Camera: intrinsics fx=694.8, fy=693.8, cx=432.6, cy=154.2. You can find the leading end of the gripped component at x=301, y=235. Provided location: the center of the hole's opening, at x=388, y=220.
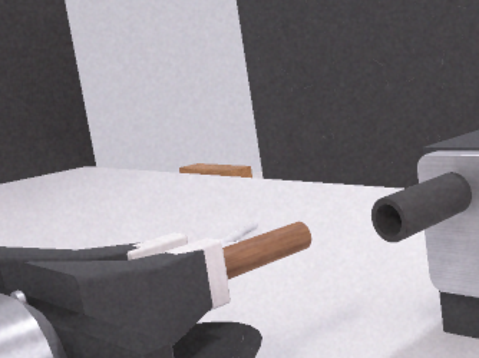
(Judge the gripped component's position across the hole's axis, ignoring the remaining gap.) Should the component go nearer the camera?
Yes

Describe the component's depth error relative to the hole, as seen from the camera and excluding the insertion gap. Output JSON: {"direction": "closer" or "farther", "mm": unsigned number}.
{"direction": "farther", "mm": 36.5}

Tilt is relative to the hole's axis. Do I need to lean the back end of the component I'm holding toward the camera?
Yes.

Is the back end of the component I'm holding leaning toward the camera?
No.
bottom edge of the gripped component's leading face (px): x=306, y=248
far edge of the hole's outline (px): x=377, y=224
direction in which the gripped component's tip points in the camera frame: [0.61, -0.19, 0.77]
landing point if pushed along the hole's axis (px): x=307, y=232
